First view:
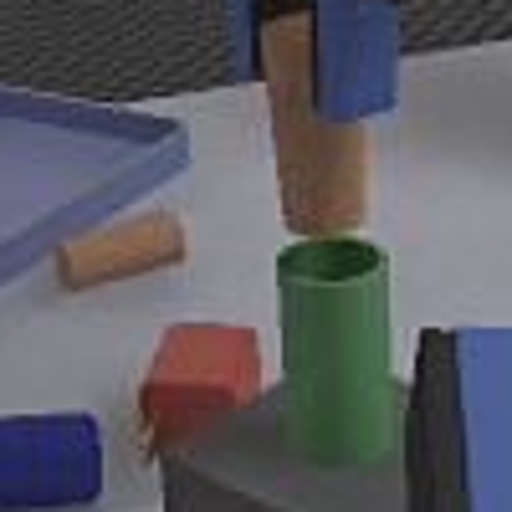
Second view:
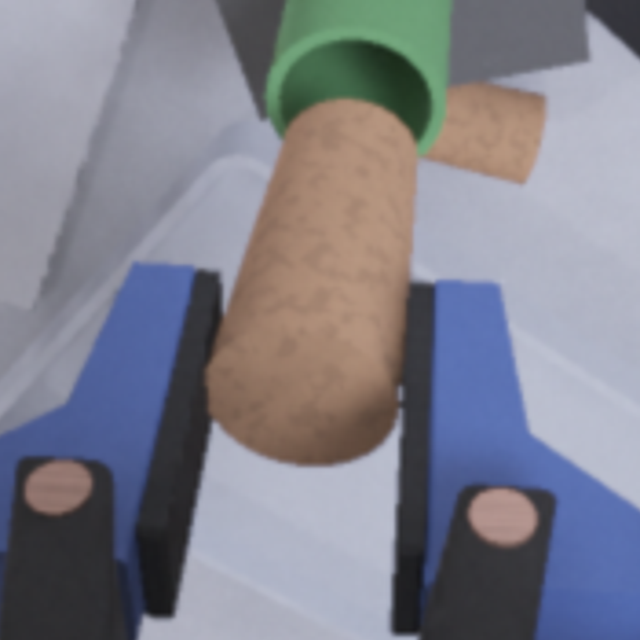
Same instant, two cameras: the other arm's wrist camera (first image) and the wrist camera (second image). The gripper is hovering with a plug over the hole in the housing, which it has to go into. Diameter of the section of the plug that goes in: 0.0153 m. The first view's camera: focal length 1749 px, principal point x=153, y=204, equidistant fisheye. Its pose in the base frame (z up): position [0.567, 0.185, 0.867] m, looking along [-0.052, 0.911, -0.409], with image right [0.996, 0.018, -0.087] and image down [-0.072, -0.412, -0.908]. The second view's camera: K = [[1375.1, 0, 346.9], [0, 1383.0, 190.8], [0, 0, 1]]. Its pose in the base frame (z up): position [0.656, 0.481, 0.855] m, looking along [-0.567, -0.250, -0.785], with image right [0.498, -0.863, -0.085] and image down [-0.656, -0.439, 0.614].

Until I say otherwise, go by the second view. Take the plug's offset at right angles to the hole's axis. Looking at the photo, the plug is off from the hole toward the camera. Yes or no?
No

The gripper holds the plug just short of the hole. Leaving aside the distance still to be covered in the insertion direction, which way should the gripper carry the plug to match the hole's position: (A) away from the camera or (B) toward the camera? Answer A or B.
B

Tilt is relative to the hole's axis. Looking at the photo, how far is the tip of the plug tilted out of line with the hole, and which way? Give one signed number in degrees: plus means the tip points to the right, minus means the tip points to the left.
2°

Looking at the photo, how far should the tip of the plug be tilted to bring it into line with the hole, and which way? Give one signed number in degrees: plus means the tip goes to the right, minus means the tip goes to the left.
-2°
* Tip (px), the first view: x=325, y=220
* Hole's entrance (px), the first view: x=332, y=259
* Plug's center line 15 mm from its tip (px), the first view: x=318, y=135
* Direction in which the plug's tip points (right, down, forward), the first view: [0.10, 0.92, 0.38]
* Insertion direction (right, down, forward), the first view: [0.09, 0.91, 0.41]
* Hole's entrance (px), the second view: x=355, y=105
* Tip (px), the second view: x=350, y=156
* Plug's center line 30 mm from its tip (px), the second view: x=307, y=369
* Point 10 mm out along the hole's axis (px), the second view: x=347, y=162
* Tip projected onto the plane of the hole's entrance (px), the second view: x=355, y=113
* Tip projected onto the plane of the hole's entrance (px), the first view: x=327, y=261
